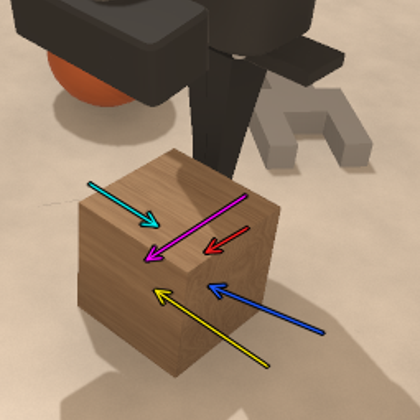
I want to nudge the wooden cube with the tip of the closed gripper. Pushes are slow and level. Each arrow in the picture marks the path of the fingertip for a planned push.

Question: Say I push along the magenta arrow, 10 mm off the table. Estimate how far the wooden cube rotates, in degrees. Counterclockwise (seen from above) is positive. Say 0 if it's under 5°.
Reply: 25

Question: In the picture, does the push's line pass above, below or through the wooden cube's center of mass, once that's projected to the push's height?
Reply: Above it

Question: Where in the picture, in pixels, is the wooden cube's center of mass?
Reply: (174, 258)

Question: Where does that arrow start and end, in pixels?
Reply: From (245, 195) to (147, 259)
